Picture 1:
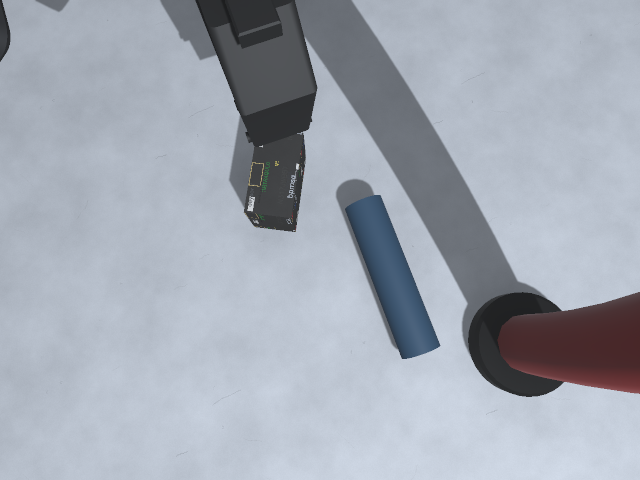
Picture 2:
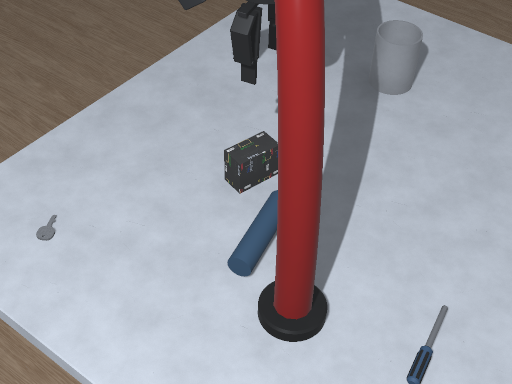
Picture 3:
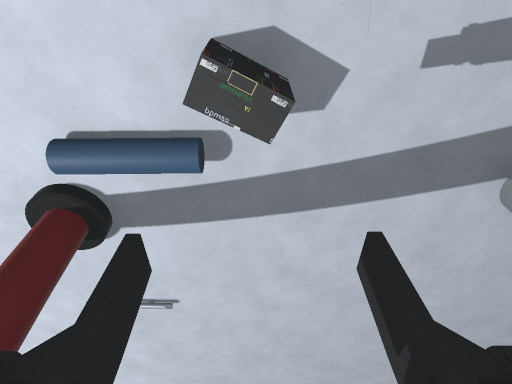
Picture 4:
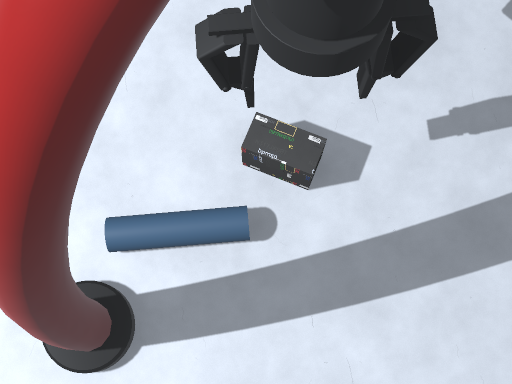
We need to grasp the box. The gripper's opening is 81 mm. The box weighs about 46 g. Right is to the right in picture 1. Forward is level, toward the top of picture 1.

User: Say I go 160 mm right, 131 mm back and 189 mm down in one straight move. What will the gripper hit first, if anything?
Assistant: Nothing
